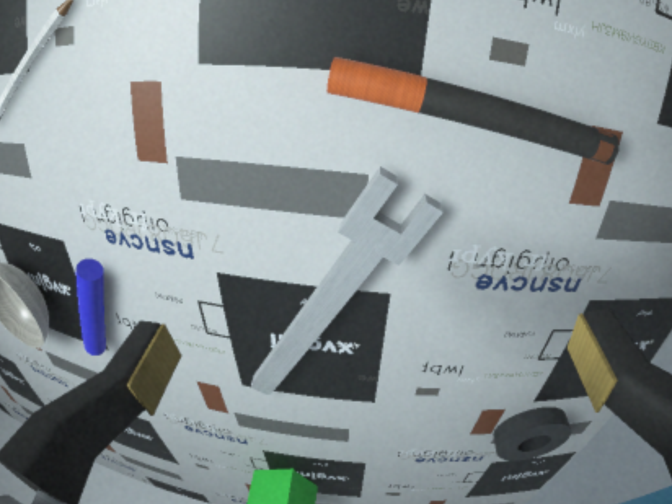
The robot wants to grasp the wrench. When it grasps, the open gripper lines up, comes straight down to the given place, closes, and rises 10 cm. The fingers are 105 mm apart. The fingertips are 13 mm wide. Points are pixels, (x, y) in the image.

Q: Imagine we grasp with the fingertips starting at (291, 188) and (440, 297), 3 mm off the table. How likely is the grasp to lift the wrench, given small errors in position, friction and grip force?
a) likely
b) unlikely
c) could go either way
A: c
